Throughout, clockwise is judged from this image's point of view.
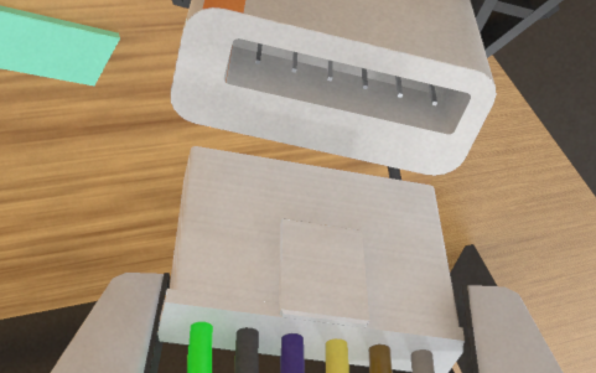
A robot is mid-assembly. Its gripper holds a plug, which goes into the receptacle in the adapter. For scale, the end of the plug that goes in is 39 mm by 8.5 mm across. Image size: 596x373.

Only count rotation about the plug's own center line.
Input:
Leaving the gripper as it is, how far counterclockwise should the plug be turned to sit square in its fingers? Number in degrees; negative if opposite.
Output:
14

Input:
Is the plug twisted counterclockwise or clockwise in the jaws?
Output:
Clockwise
